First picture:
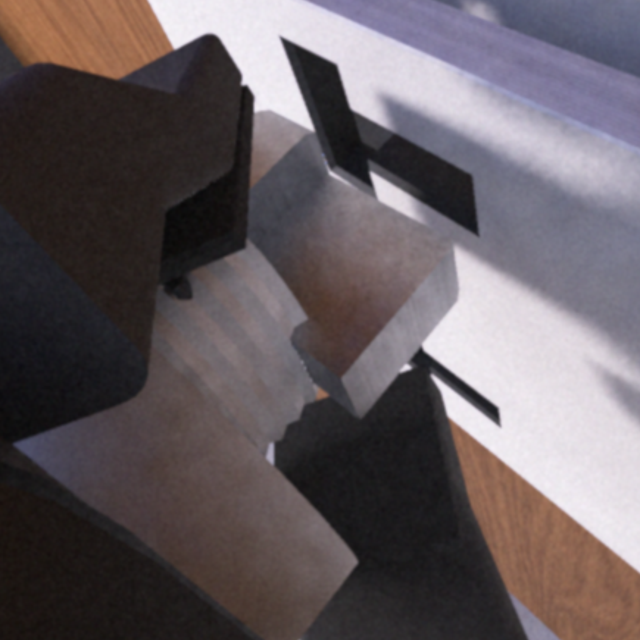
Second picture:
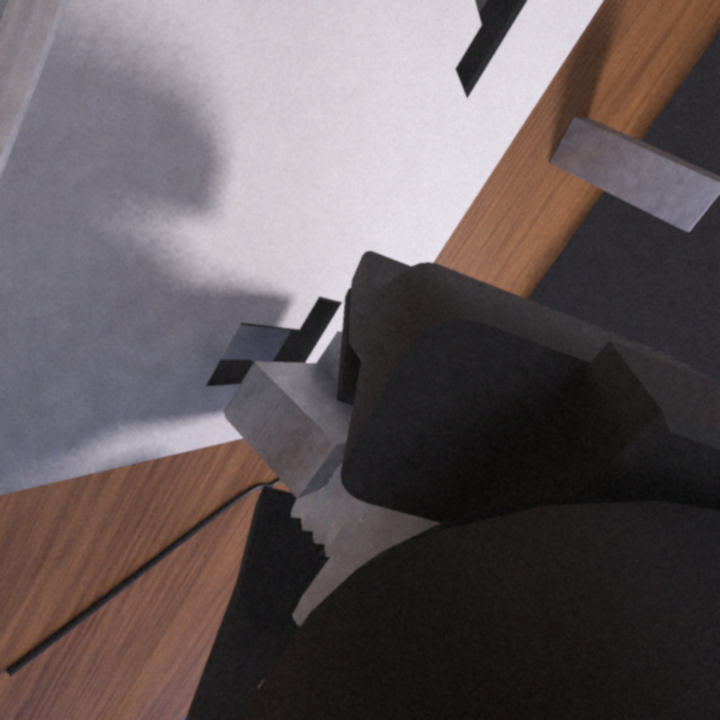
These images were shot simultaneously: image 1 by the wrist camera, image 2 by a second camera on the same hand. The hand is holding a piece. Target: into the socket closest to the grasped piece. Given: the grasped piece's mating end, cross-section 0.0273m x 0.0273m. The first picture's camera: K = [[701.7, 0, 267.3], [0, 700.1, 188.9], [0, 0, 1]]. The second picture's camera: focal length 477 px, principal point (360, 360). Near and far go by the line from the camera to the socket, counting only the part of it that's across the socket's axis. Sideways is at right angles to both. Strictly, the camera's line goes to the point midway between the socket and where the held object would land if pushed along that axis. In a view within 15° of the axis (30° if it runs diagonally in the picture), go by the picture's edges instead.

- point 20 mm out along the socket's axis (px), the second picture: (344, 416)
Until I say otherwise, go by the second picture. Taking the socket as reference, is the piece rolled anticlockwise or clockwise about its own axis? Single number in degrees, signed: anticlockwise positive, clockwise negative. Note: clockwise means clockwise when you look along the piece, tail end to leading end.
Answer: 1.4
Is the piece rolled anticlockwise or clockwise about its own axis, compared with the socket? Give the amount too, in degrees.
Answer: 1.4 degrees anticlockwise
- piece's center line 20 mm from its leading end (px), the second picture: (360, 458)
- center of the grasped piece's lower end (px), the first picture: (368, 216)
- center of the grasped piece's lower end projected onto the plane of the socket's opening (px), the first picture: (414, 170)
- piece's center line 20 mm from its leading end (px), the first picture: (261, 333)
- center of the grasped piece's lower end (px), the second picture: (286, 384)
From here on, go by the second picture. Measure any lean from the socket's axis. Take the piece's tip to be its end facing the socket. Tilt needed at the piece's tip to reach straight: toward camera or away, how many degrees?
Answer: Toward, 2.2°
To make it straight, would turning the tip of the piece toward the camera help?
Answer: Yes
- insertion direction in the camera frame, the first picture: [0.70, -0.67, 0.24]
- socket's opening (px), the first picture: (383, 154)
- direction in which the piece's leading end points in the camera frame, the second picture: [-0.69, -0.61, 0.38]
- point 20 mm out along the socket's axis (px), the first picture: (279, 258)
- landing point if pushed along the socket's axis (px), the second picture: (255, 357)
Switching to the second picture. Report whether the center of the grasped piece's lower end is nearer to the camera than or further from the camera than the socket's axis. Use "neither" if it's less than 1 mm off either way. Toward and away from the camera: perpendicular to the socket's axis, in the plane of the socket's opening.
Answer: nearer
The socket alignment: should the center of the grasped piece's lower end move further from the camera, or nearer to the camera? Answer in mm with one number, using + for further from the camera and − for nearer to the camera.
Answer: 5
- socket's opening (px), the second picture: (272, 355)
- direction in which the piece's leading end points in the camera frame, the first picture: [0.67, -0.67, 0.31]
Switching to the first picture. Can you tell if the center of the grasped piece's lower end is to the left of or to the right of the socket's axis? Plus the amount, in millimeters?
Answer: 4 mm right
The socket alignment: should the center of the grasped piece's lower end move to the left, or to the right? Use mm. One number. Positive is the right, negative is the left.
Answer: -4
